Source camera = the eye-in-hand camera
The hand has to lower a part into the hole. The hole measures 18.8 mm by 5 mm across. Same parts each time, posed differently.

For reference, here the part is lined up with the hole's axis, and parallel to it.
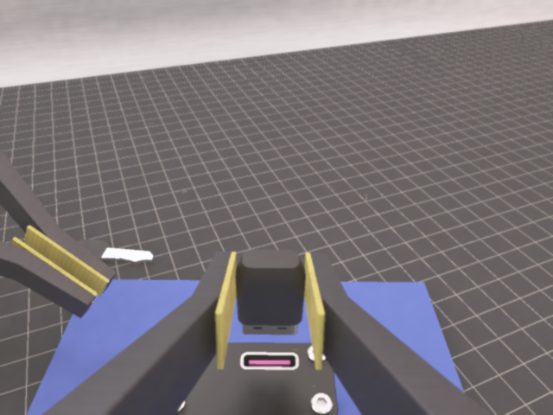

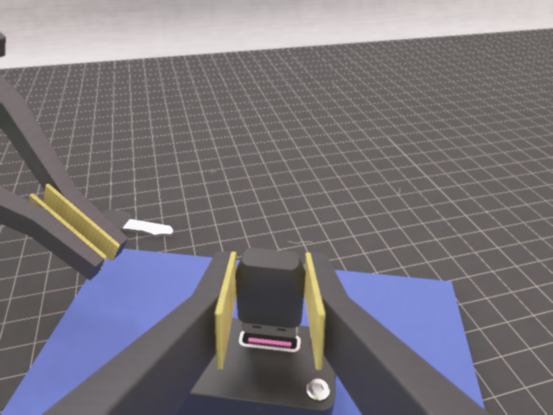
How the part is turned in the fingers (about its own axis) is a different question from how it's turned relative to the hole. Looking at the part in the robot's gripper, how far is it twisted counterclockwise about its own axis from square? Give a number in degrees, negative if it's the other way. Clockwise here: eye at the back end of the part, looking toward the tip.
-7

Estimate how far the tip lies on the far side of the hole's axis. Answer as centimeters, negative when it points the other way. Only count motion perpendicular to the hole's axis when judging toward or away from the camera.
0.01

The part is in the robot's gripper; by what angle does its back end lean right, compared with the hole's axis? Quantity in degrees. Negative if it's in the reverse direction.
0

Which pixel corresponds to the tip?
(270, 330)

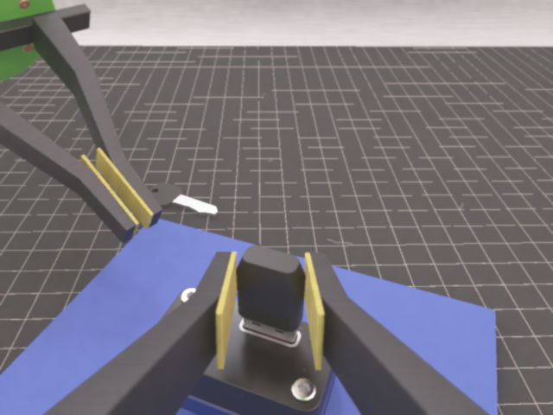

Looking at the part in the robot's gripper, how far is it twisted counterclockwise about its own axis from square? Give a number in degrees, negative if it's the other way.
-21

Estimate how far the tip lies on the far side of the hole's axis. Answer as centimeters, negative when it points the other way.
0.03

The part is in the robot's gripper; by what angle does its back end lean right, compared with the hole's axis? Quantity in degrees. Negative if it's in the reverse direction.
0

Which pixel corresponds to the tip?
(270, 329)

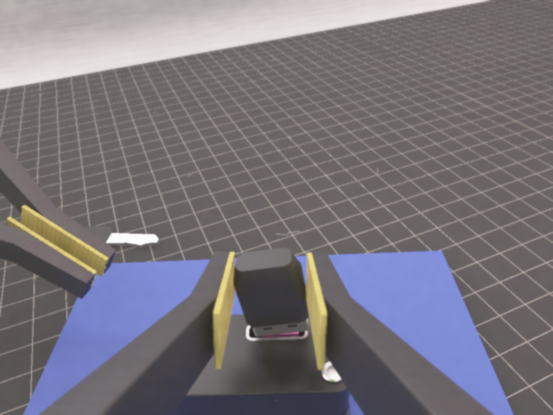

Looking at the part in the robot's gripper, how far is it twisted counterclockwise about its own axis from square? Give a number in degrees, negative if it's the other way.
0

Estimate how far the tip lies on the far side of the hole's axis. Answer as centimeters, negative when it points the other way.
-0.07

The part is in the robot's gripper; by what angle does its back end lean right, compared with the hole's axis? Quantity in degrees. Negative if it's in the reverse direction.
-7

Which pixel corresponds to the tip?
(281, 328)

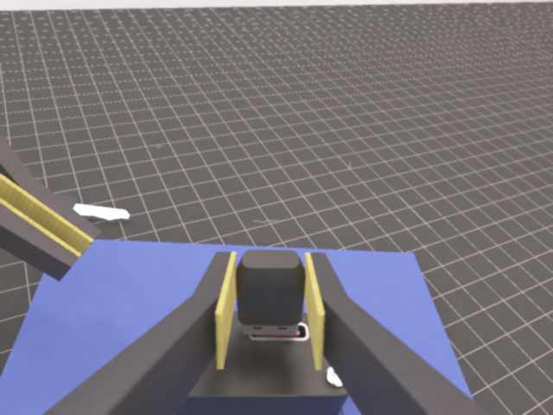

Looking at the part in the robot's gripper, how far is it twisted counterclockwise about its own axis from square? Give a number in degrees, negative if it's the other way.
0

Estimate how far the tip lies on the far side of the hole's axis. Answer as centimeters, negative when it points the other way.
-0.11

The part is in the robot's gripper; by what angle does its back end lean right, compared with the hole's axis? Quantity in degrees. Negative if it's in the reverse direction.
-8

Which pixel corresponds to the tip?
(270, 329)
